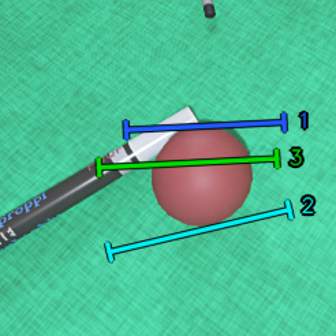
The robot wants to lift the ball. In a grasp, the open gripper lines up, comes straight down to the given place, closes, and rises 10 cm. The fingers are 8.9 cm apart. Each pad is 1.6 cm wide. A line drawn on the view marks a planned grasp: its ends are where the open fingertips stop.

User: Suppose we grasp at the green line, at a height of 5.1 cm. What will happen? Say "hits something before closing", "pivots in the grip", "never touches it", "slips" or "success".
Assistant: slips
